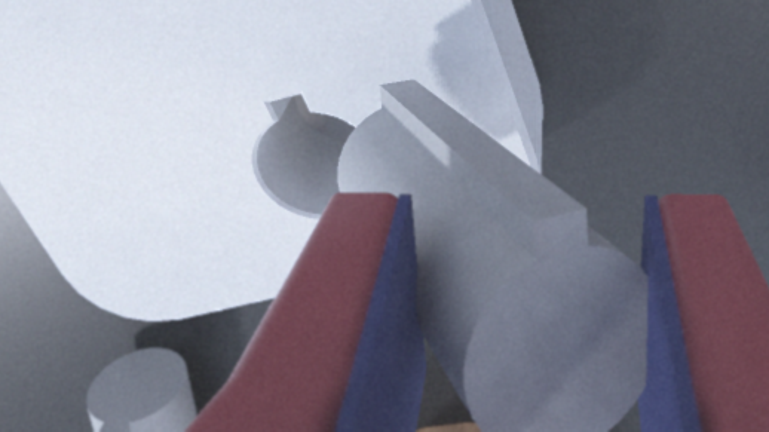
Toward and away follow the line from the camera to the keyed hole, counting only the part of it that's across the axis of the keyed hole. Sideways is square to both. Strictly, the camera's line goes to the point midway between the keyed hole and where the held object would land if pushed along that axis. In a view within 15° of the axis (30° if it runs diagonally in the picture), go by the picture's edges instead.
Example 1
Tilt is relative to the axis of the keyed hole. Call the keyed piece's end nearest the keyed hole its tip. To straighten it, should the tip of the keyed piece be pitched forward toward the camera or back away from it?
The tip should be pitched forward toward the camera.

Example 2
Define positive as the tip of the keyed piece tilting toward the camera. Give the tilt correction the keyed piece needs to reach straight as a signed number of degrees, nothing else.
24.1

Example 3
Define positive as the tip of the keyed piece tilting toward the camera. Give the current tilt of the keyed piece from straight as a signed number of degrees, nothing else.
-24.1

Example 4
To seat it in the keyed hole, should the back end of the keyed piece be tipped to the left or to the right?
left

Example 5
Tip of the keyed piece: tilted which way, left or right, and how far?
18.1° to the left

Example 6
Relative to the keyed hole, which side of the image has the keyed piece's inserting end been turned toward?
Left

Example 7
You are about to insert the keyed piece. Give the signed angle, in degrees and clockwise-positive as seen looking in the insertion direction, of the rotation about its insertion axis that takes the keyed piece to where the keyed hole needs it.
-16.1°

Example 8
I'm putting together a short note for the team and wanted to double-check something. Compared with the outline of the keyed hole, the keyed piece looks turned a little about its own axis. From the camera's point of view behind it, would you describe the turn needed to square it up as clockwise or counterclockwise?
Counterclockwise

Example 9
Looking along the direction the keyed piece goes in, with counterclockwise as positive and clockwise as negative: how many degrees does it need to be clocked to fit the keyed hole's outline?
16.1°

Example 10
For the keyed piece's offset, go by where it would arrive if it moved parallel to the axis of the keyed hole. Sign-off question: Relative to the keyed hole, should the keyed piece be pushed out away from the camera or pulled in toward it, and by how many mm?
Out away from the camera, 10.1 mm

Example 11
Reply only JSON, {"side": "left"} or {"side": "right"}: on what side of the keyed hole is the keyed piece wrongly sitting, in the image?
{"side": "right"}
